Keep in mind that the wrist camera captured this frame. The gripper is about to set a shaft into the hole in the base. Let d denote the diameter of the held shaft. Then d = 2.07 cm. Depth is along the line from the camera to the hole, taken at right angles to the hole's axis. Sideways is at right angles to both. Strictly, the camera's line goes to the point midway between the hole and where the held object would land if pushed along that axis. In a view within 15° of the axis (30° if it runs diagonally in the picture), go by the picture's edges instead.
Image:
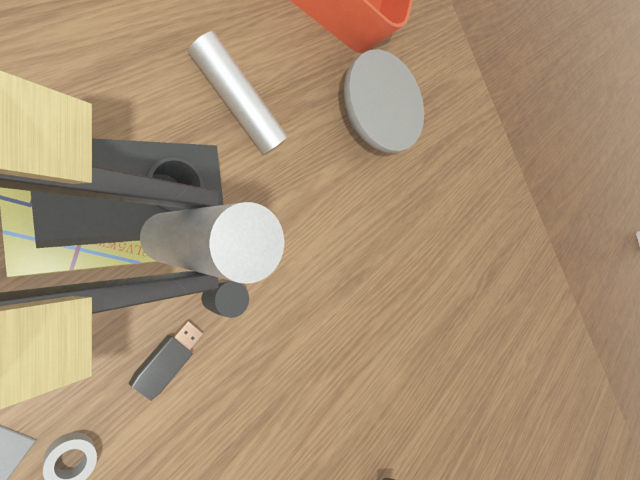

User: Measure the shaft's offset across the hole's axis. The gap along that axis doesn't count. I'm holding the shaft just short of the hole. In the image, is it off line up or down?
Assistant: down
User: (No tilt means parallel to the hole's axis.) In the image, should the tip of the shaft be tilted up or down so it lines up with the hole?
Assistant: down
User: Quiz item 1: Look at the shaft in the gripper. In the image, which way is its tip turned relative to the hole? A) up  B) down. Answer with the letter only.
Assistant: A
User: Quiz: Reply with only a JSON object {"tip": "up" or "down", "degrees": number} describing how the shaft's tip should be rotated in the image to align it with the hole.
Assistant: {"tip": "down", "degrees": 6}
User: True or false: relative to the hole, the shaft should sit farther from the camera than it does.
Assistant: True
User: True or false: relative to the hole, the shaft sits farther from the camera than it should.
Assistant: False
